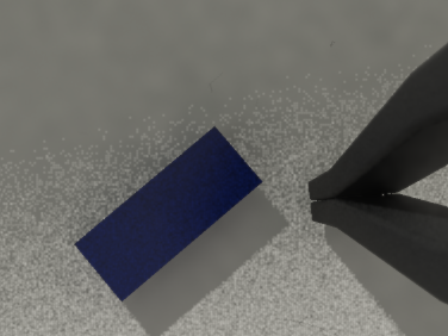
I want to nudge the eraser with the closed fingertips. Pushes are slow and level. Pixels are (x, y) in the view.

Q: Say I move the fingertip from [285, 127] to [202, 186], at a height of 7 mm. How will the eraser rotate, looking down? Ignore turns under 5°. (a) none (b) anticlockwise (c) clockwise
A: a
